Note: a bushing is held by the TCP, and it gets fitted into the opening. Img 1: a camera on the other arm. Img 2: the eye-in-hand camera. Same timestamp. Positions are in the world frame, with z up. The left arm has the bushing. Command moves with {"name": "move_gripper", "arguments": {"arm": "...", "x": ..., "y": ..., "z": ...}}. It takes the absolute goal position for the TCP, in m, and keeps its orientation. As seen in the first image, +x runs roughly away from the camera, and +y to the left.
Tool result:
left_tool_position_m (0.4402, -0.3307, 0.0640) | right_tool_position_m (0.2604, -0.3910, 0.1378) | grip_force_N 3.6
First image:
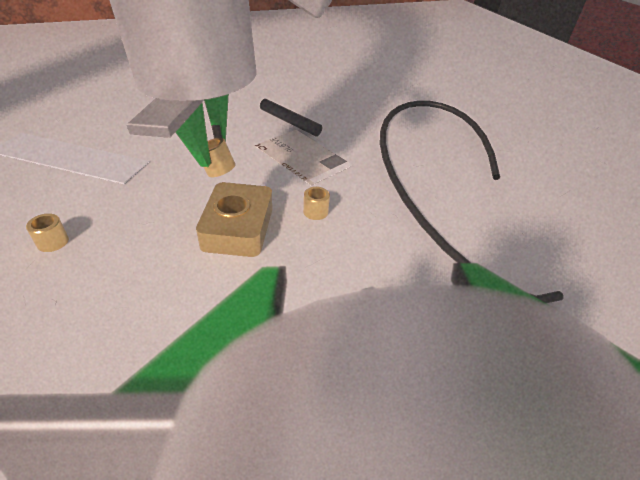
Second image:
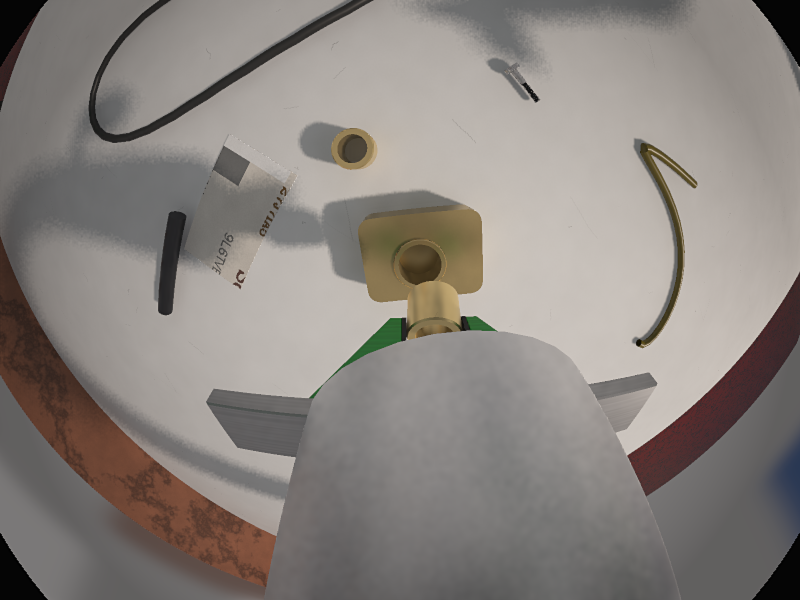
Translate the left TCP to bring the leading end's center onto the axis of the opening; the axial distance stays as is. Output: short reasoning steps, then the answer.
Now at (0.4402, -0.3307, 0.0640)
Move by (0.0023, -0.0042, 0.0000)
x: 0.4402 + 0.0023 = 0.4425
y: -0.3307 - 0.0042 = -0.3349
z: 0.0640 + 0.0000 = 0.0640
So: {"name": "move_gripper", "arguments": {"arm": "left", "x": 0.4425, "y": -0.3349, "z": 0.0640}}
